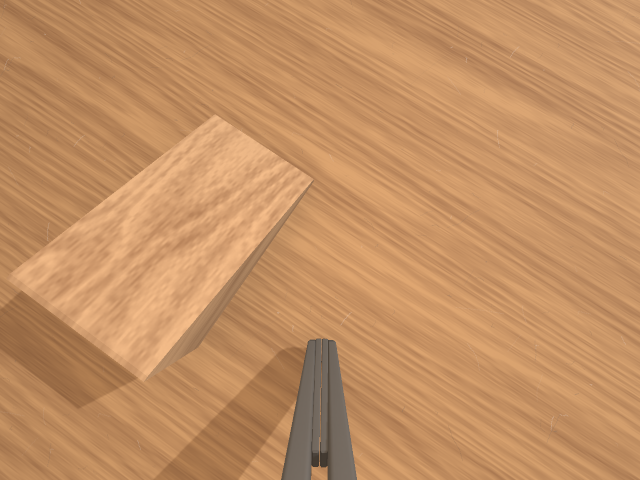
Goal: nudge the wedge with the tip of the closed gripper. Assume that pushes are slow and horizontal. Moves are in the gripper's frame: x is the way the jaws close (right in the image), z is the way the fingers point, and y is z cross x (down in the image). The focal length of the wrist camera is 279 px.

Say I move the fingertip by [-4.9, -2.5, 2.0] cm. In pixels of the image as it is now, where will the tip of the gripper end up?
[212, 268]

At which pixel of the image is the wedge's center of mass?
[176, 249]

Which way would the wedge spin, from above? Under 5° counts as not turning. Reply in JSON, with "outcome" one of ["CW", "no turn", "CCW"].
{"outcome": "no turn"}

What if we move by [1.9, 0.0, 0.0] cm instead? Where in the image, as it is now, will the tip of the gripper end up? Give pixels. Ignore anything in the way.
[366, 347]
